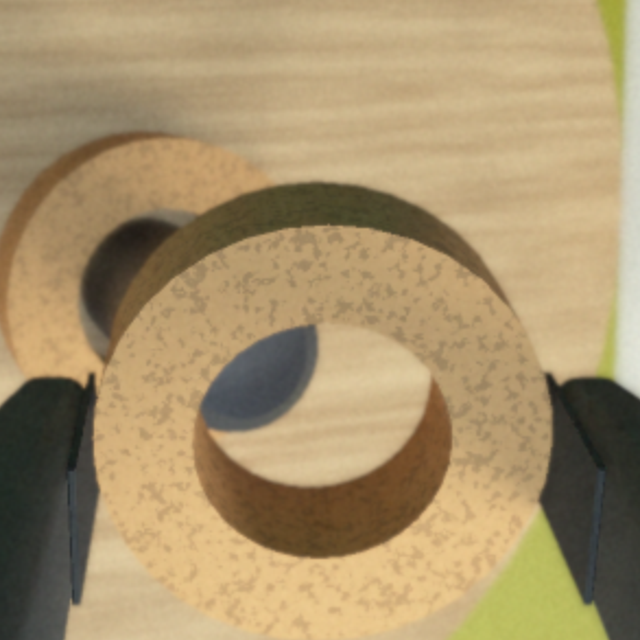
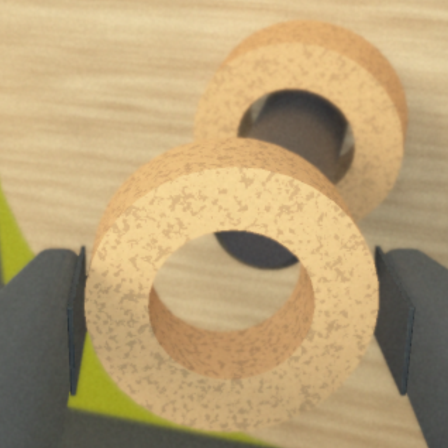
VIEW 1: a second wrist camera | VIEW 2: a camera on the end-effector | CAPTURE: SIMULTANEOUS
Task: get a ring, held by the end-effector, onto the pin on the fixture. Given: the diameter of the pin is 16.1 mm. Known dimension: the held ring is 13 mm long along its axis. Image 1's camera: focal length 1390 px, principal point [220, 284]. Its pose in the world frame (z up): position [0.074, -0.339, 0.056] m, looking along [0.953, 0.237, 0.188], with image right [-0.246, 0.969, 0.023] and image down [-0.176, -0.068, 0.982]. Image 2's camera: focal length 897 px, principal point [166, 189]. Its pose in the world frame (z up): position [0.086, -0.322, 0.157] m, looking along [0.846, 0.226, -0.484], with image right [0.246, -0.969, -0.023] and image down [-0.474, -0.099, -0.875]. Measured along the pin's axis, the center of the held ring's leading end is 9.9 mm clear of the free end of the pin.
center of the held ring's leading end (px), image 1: [312, 380]
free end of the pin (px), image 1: [247, 356]
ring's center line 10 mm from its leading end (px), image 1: [320, 430]
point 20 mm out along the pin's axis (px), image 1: [322, 411]
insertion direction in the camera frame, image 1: [-0.29, -0.17, 0.94]
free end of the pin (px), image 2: [260, 232]
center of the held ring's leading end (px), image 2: [225, 264]
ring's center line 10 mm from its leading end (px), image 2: [230, 297]
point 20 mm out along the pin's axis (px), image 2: [228, 311]
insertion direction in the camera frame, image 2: [0.29, -0.47, 0.83]
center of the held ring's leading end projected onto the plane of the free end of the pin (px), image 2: [240, 228]
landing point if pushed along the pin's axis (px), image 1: [276, 356]
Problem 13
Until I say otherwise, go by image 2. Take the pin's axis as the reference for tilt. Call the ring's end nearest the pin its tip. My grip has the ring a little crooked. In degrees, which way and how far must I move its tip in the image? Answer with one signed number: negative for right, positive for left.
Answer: -13°
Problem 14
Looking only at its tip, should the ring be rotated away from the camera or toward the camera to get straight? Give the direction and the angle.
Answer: Toward the camera, 14°
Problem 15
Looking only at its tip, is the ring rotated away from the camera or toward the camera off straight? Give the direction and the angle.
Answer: Away from the camera, 14°
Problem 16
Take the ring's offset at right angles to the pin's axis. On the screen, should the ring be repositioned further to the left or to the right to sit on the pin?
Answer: It should be repositioned further to the right.
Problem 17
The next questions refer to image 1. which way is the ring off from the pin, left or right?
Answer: right
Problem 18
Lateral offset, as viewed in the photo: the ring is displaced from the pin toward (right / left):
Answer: Right
